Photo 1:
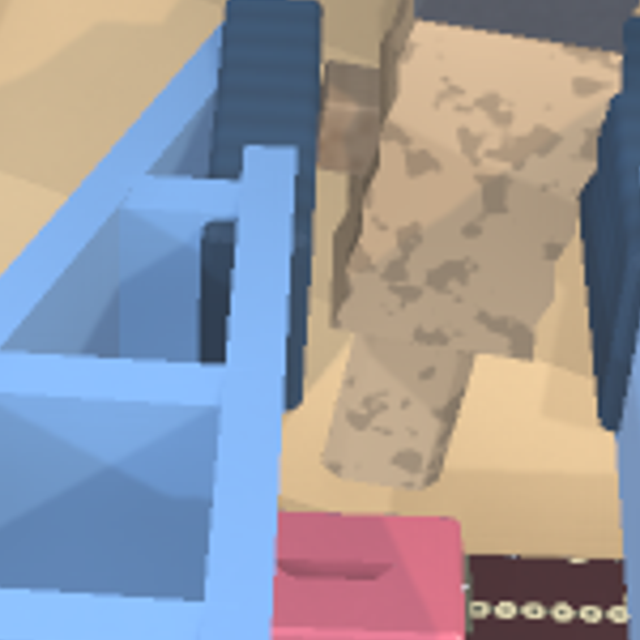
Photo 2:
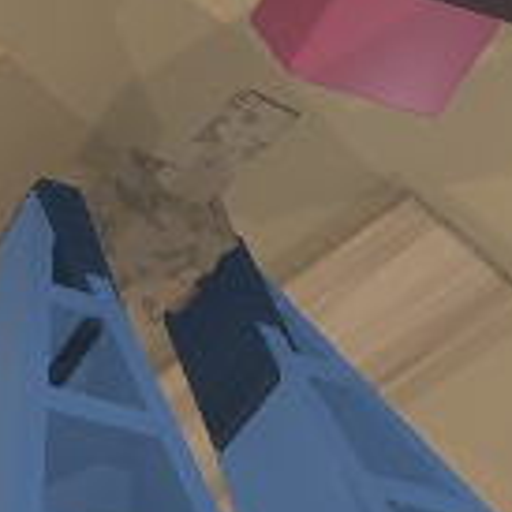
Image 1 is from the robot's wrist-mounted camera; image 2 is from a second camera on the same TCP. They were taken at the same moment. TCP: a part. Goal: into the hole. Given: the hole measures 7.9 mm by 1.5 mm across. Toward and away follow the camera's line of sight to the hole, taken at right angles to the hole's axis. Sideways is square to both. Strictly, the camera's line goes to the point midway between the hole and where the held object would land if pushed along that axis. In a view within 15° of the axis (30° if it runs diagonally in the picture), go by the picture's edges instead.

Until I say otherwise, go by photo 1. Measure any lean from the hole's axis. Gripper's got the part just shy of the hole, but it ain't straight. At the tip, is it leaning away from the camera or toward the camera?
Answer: Toward
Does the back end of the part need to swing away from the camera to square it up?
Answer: No
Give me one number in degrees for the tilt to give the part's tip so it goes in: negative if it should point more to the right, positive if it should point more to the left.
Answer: -9.2°
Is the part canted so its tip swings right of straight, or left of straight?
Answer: Left
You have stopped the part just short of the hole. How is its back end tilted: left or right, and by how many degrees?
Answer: Right, 9.2°
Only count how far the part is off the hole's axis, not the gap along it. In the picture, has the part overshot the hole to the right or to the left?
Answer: It has overshot to the right.
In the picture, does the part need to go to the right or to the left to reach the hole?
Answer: It needs to go to the left.
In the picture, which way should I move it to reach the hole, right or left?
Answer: left
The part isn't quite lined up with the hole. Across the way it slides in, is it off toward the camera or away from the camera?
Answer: away
